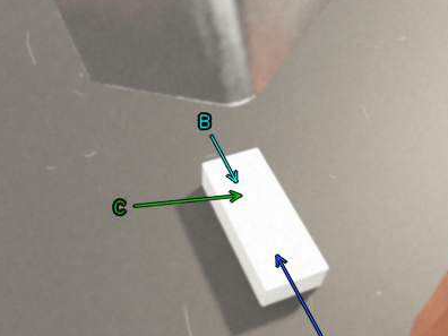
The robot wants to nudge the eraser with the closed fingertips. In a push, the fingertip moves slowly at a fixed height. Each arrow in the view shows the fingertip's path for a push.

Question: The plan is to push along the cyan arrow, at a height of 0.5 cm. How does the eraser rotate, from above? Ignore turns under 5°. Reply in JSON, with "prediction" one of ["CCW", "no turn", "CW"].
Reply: {"prediction": "no turn"}

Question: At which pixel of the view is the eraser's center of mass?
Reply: [259, 222]

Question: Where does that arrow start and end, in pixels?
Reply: From [211, 135] to [236, 181]
